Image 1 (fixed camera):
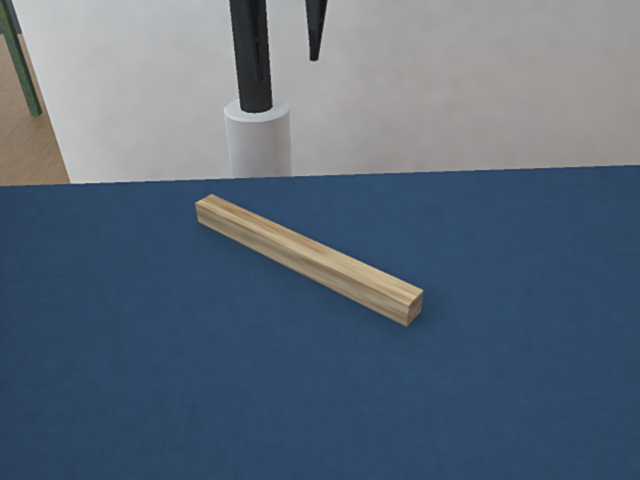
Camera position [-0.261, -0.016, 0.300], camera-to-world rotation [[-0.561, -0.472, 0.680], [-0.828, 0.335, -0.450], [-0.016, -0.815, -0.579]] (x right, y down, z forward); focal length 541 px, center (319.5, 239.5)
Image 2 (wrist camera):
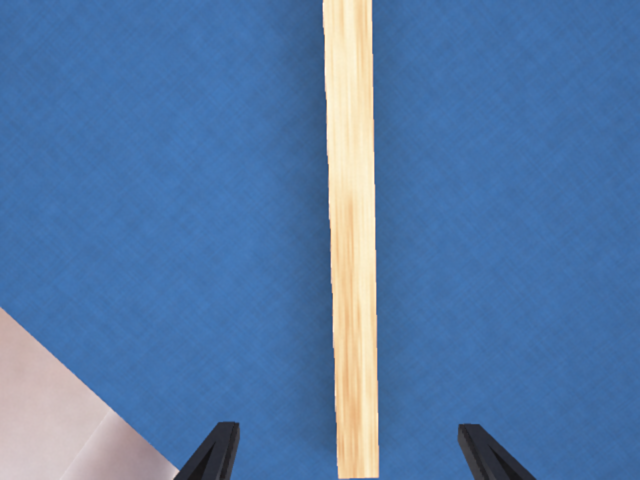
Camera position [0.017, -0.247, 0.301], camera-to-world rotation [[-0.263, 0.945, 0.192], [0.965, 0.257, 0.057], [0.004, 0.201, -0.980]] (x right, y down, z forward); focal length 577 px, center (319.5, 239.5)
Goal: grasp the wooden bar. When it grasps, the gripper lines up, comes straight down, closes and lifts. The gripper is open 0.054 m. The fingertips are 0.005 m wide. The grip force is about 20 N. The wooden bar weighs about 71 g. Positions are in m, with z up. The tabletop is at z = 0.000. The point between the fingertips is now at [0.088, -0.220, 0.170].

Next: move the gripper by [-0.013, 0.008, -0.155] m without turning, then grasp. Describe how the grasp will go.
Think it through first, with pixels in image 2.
Open fingertips: [301, 251] and [408, 252]
Their height above the table: 0.015 m
Way in: clear.
The fingers overlap it by 0.007 m from their tips.
Width at the pads: 0.021 m
Once gripped, the pads press on it head-on.
Weight: about 71 g
Center of mass: [352, 252], 0.001 m horizontally from the middle of where it's gripped
The pads can hold that.
Answer: It's held firmly, and lifts cleanly.
